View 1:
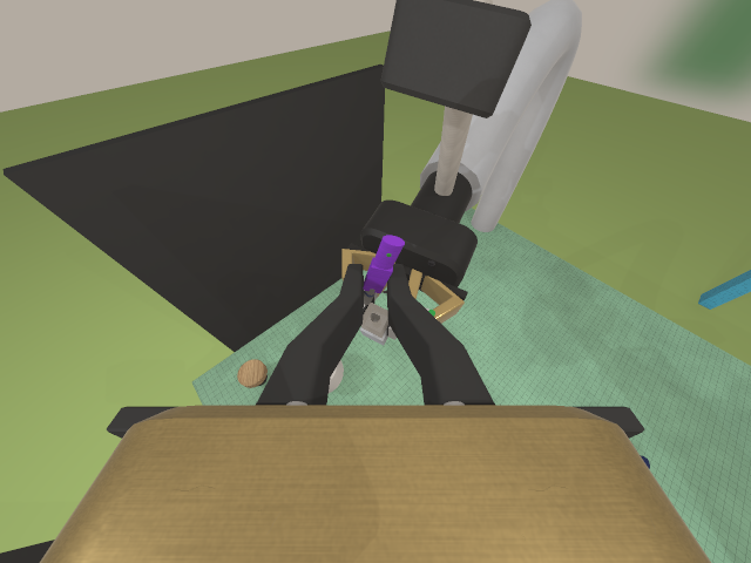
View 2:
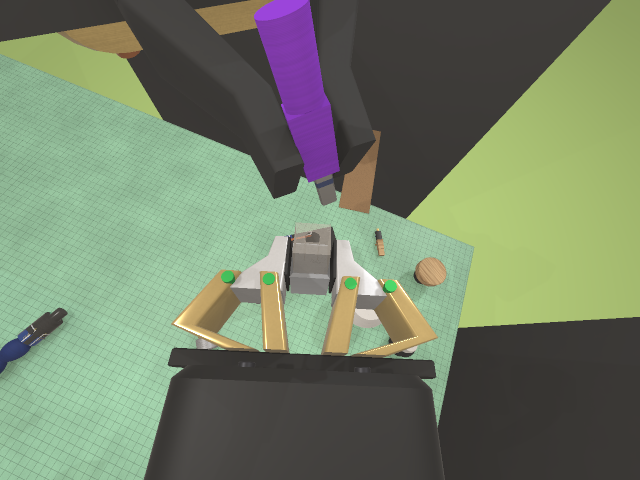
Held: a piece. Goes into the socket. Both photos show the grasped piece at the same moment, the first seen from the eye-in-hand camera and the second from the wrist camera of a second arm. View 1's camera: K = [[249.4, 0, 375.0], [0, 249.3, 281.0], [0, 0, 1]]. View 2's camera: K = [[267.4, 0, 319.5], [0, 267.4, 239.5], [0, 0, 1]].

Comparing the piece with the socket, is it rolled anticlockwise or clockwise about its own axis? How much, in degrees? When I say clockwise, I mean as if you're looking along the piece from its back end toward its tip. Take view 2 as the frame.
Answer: 21 degrees anticlockwise
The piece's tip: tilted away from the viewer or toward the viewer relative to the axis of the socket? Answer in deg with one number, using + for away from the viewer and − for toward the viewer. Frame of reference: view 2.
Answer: 13
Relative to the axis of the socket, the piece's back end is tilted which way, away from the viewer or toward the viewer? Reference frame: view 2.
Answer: toward
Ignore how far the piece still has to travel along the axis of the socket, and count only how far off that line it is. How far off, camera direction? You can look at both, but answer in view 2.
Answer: 0.8 mm too close to the camera.
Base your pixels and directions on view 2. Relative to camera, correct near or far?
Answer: Far
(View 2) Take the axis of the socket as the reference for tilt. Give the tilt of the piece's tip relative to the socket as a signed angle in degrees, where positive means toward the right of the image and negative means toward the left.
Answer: +11°
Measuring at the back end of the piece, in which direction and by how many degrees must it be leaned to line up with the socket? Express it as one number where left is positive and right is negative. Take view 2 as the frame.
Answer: -11°
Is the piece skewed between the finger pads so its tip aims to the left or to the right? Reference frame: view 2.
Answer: right
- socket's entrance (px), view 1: [375, 317]
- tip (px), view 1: [366, 300]
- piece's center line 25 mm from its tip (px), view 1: [376, 278]
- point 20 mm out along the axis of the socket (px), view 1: [372, 307]
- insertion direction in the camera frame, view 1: [0.07, 0.39, 0.92]
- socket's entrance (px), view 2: [312, 238]
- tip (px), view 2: [328, 199]
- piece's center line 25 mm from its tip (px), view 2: [315, 147]
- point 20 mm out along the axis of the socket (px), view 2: [315, 205]
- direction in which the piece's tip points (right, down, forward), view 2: [0.15, 0.37, 0.92]
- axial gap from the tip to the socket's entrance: 24.5 mm
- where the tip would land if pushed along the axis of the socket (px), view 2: [322, 240]
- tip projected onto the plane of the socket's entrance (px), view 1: [370, 312]
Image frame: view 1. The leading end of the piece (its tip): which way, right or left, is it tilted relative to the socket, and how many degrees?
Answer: Left, 17°
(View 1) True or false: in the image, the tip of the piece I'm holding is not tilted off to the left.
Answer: False
